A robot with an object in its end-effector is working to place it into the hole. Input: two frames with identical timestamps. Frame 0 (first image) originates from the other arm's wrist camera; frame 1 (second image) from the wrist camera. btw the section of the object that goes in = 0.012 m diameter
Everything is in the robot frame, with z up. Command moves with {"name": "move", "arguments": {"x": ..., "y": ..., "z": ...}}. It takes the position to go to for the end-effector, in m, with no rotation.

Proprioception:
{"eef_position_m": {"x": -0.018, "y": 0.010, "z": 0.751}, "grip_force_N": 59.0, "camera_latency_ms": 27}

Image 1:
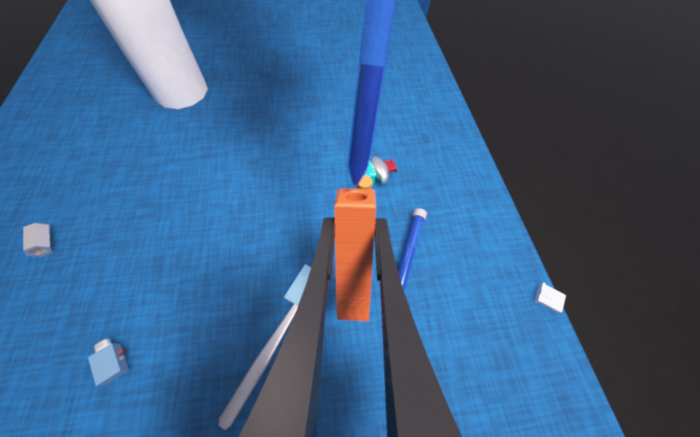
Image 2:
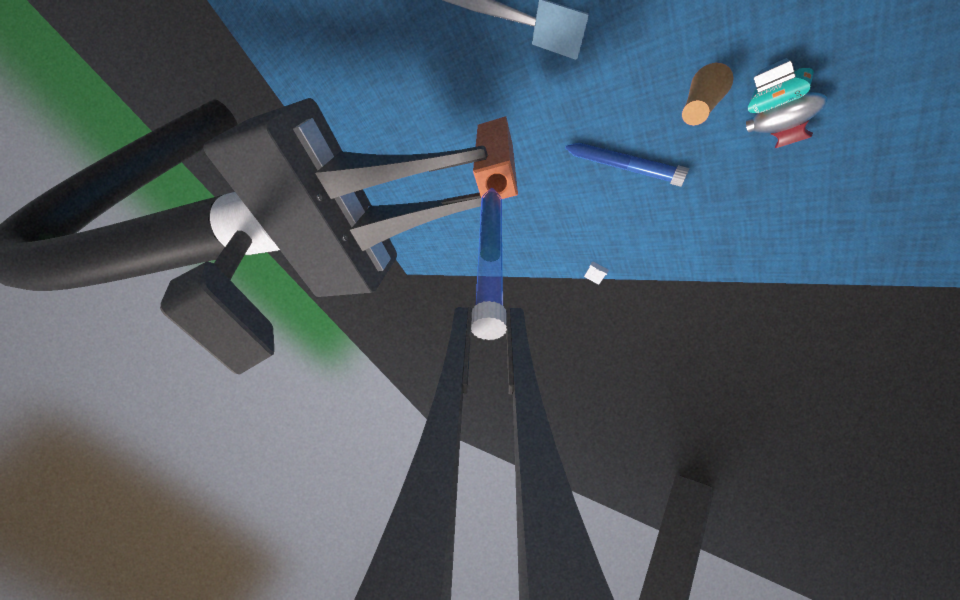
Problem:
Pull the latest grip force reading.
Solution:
59.0 N
